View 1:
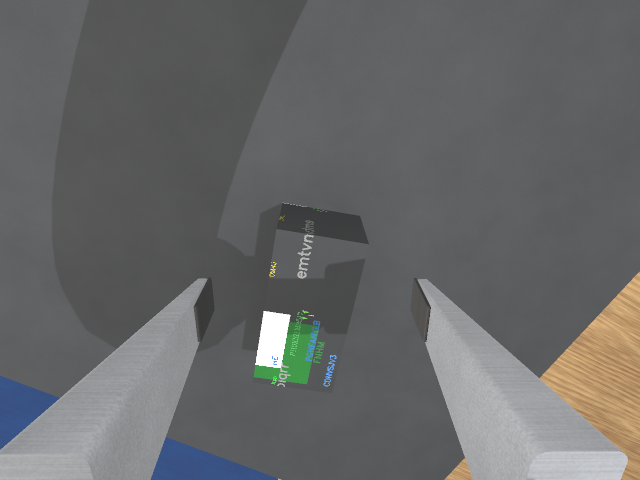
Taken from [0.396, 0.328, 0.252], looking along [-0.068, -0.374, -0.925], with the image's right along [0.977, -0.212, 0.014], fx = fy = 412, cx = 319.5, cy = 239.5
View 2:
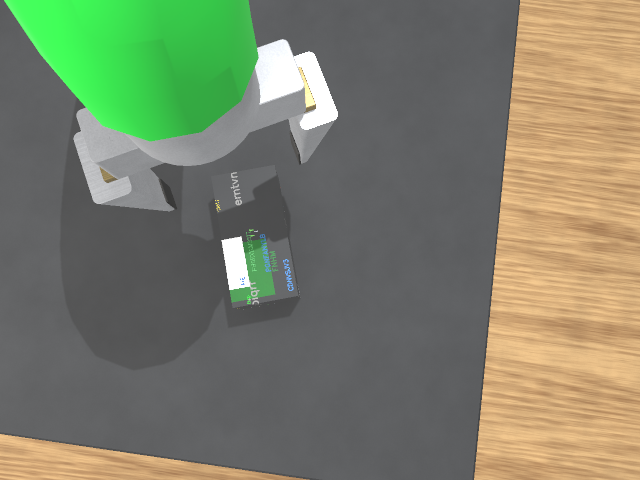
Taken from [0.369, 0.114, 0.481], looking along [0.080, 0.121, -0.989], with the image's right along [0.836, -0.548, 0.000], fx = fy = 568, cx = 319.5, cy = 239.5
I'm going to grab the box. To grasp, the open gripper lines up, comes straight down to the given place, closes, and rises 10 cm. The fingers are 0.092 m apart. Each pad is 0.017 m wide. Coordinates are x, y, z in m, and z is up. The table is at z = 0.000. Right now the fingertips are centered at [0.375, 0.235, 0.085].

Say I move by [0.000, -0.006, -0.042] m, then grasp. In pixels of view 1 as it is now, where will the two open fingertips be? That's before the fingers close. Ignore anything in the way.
[233, 264] and [397, 265]

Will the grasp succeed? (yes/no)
yes
